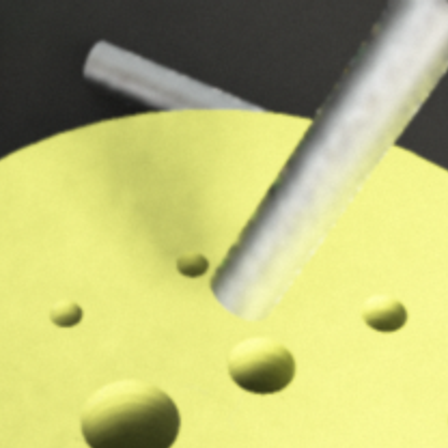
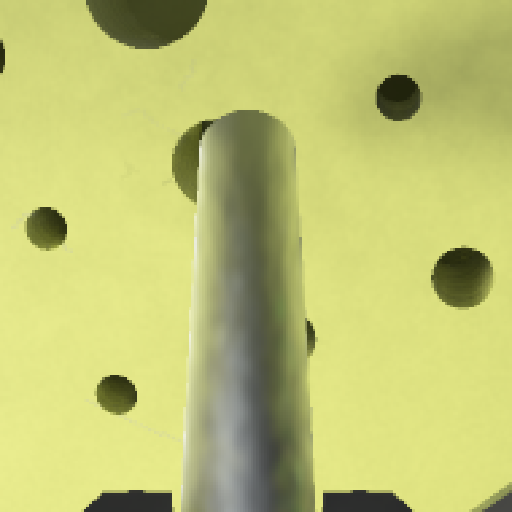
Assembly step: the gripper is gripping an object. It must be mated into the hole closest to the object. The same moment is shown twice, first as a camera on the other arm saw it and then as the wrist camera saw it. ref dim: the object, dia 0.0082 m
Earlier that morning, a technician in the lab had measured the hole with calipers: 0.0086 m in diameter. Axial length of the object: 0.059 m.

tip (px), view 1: (240, 294)
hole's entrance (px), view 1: (261, 366)
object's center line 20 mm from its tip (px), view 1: (330, 163)
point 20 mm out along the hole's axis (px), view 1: (277, 256)
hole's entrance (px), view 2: (216, 164)
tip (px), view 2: (247, 150)
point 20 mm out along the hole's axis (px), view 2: (179, 205)
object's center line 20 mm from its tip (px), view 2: (247, 306)
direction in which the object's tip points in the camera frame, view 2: [0.00, -0.63, 0.78]
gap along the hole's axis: 9 mm
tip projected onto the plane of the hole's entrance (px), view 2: (259, 136)
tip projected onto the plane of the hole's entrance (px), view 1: (235, 341)
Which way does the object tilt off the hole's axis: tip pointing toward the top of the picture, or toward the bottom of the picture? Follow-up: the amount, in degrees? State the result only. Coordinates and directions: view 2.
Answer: 25.6° up
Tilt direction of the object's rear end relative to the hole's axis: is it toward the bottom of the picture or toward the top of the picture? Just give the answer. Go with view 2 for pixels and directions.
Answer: down
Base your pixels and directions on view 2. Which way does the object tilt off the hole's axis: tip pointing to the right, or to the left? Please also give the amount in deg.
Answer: 6.0° left
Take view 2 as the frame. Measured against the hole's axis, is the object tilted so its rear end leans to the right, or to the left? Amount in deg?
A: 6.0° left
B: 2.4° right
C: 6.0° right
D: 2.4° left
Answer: C
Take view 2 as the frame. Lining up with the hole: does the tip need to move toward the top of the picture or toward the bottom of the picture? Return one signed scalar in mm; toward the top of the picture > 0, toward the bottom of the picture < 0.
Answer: -3
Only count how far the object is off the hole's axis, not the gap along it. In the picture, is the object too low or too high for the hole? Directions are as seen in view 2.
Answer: It's too high in the picture.
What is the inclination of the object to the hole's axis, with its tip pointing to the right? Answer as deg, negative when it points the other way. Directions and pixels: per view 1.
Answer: -23.1
